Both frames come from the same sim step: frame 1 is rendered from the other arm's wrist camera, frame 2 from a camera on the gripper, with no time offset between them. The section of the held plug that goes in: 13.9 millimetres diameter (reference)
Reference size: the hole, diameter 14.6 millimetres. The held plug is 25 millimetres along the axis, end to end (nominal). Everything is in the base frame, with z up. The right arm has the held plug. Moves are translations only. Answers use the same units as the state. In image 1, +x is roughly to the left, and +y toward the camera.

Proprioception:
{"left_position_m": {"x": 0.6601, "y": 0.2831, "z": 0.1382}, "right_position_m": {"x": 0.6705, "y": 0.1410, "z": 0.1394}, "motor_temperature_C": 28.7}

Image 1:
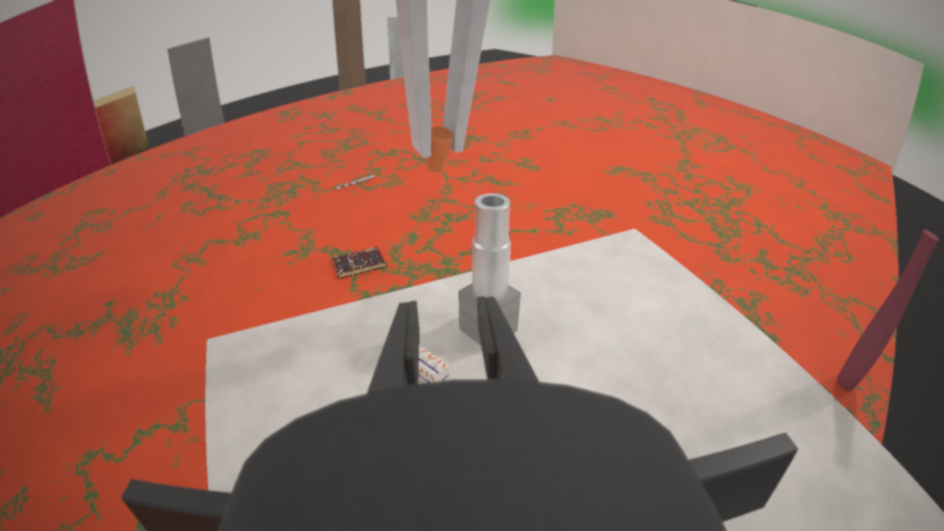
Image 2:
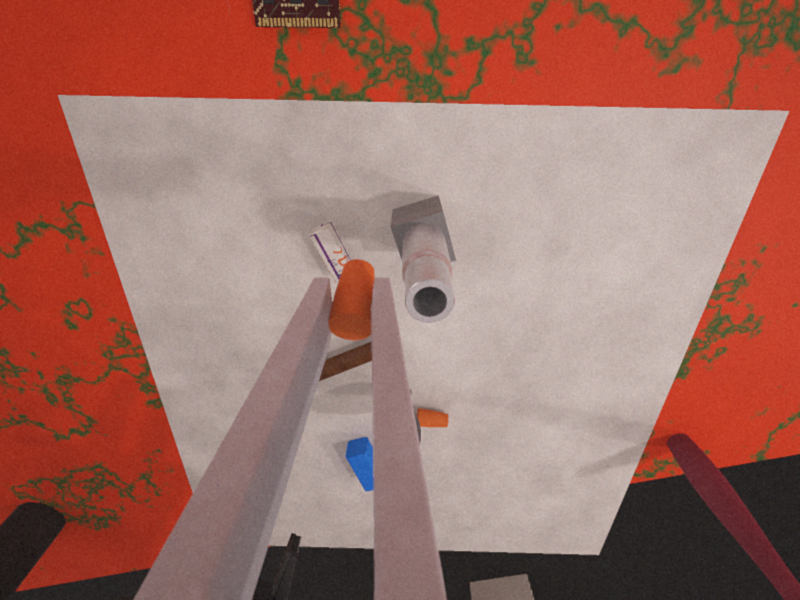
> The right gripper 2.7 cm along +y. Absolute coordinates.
{"x": 0.6705, "y": 0.1680, "z": 0.1394}
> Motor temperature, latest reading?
28.7 C
